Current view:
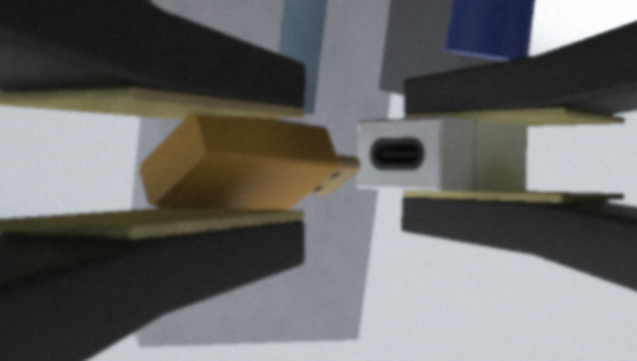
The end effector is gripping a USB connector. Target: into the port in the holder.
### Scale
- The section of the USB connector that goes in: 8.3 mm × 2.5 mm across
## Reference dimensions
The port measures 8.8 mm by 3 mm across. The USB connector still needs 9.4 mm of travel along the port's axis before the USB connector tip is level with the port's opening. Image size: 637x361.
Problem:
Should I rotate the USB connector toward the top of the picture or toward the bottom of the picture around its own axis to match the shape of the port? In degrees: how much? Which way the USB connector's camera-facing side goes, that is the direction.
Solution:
down, 31 deg

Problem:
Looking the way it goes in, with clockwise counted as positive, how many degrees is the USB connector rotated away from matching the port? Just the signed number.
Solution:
-31

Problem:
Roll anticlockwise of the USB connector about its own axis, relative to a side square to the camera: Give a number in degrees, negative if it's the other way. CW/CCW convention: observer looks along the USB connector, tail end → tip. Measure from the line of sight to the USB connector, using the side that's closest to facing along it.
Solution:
34

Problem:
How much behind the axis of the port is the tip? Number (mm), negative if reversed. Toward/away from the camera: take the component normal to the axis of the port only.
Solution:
1.8

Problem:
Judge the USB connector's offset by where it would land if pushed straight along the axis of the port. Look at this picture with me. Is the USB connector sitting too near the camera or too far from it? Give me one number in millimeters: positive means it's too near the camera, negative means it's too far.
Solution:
-1.8 mm

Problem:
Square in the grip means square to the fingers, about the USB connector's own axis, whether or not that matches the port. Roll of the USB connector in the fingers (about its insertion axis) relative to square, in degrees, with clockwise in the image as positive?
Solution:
-31°

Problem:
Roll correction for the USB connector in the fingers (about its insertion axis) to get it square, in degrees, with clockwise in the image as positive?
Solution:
31°

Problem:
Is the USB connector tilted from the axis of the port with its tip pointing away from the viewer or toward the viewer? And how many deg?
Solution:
toward, 1 deg

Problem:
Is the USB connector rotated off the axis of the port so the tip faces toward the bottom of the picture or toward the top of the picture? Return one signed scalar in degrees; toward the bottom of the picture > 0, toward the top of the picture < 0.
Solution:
3
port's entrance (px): (396, 153)
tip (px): (341, 175)
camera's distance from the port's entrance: 12.2 cm
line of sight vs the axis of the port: 41 deg
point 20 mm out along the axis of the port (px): (293, 148)
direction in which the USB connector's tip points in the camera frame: [0.60, 0.07, 0.80]
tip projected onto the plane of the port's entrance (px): (386, 176)
